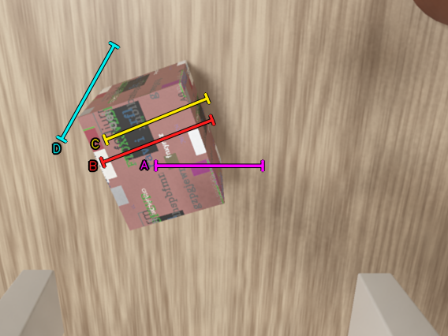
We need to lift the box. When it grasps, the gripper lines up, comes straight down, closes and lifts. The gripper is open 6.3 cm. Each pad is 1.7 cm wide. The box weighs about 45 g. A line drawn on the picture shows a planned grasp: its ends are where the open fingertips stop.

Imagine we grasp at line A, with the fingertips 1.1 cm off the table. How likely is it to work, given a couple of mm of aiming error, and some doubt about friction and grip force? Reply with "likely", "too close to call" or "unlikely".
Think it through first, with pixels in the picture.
Open fingertips: [155, 165] and [262, 165]
Way in: a finger hits the box at [134, 217].
Answer: unlikely
